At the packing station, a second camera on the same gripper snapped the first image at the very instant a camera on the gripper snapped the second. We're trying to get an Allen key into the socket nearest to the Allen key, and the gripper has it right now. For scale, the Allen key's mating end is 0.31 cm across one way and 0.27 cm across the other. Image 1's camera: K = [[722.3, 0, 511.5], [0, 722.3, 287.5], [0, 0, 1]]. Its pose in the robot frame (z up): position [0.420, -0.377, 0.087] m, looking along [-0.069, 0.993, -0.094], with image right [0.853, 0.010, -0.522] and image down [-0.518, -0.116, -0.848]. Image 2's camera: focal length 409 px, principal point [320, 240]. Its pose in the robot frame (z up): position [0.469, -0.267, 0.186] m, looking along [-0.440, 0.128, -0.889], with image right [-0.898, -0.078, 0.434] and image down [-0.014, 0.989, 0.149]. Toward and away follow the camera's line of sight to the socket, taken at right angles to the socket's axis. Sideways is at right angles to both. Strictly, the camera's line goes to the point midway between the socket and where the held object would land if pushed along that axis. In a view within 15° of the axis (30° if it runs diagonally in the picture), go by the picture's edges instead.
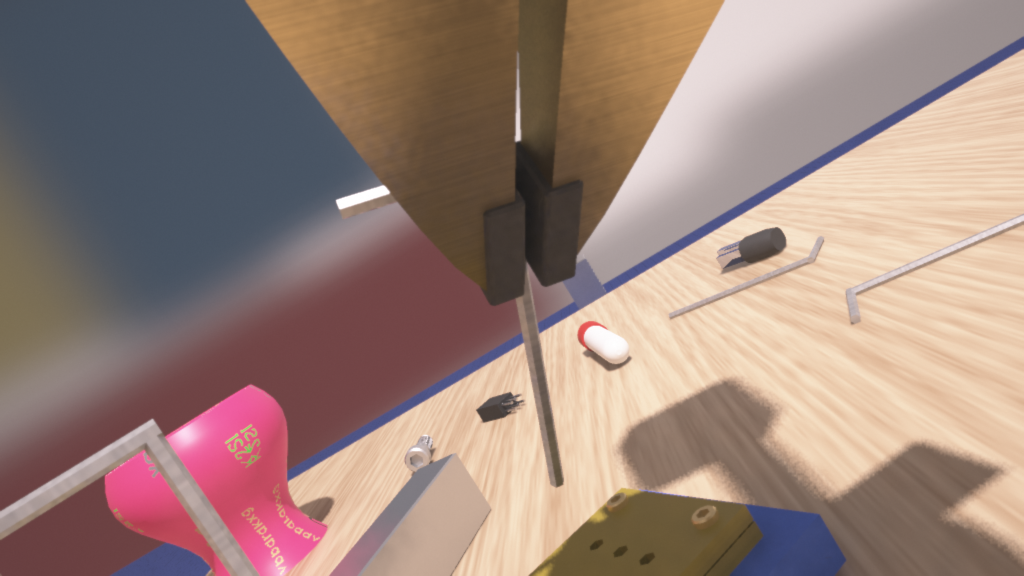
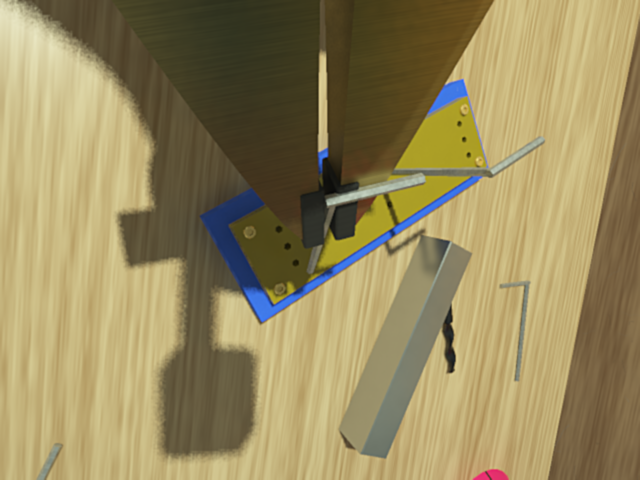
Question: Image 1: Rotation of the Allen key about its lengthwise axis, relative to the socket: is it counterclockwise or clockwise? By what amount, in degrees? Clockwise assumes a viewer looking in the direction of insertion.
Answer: Unclear from this view: somewhere between 32 degrees clockwise and 1 degree clockwise. A closer look or another angle would help.
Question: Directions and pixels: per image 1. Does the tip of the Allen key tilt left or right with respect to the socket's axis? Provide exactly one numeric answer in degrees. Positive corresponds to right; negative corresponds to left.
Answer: -15
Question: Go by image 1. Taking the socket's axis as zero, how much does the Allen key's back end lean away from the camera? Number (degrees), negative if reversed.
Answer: -30
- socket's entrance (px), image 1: [596, 544]
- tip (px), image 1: [557, 482]
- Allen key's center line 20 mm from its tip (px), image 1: [544, 411]
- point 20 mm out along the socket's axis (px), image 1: [547, 466]
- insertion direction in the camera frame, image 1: [0.52, 0.85, 0.09]
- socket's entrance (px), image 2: [295, 262]
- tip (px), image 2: [310, 270]
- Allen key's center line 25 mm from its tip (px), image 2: [315, 253]
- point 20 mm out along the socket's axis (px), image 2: [314, 272]
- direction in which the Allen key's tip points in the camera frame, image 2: [-0.10, 0.31, 0.94]
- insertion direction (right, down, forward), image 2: [-0.43, -0.15, 0.89]
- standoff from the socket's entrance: 15.9 mm
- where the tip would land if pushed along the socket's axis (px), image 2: [295, 263]
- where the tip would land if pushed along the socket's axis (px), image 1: [596, 544]
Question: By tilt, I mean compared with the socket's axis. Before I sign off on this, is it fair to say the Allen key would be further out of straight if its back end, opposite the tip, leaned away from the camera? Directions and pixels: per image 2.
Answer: No
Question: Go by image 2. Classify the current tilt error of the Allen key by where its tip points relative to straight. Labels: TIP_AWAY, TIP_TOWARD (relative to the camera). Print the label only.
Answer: TIP_AWAY
